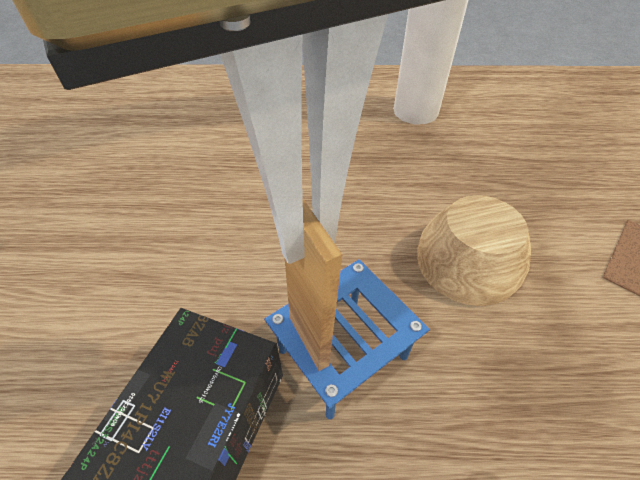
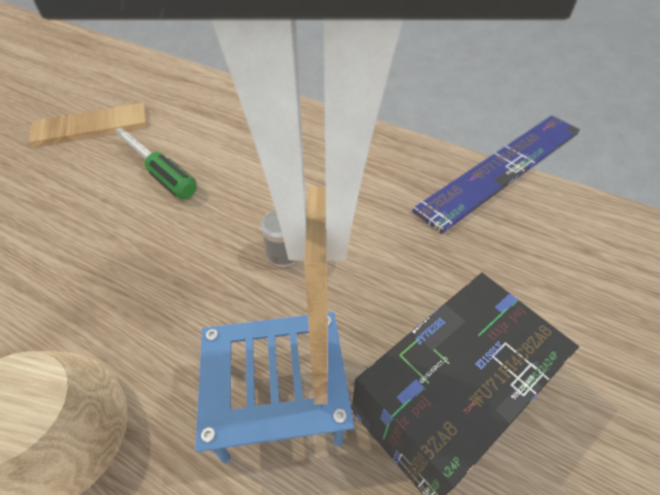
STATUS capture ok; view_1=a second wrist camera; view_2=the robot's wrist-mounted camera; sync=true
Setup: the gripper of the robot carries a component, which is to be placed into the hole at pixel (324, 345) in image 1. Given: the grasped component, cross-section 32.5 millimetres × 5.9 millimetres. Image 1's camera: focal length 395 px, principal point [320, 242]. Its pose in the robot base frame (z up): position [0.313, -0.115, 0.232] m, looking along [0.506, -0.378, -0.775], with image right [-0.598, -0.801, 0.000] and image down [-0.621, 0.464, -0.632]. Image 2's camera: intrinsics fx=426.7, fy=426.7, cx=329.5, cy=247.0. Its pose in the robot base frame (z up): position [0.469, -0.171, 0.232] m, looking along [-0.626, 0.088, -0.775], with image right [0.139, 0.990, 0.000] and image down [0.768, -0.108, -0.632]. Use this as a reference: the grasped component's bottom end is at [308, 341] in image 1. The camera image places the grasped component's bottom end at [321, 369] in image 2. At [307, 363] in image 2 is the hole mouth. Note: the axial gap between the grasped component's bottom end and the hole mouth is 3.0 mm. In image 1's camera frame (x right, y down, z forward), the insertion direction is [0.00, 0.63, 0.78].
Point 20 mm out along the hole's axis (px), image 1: [325, 327]
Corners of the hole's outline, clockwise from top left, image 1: [300, 325], [311, 317], [350, 366], [339, 374]
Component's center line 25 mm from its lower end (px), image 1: [308, 319]
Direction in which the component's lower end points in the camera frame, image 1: [-0.02, 0.60, 0.80]
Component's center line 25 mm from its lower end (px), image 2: [320, 342]
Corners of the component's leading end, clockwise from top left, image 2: [315, 339], [327, 339], [327, 404], [314, 404]
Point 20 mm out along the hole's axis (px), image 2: [305, 344]
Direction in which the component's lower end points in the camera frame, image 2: [0.00, 0.67, 0.74]
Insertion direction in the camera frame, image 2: [0.00, 0.63, 0.78]
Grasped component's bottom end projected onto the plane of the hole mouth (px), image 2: [321, 372]
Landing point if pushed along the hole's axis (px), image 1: [308, 343]
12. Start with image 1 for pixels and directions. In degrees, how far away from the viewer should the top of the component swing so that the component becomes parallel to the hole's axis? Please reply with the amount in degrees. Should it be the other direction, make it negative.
3
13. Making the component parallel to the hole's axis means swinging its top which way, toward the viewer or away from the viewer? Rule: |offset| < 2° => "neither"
Away
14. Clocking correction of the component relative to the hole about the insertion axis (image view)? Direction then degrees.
CCW 8 deg
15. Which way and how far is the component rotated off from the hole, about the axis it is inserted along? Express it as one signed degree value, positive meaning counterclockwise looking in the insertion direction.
-8°
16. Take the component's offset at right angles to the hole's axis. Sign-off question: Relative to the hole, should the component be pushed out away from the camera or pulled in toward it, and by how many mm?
In toward the camera, 1 mm
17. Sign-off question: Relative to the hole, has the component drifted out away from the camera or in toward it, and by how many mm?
Out away from the camera, 1 mm
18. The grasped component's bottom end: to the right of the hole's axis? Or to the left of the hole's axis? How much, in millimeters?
8 mm left
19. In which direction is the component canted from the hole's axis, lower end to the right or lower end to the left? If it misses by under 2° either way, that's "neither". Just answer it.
neither
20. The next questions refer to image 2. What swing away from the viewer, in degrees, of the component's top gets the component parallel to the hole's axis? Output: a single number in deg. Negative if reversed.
-3
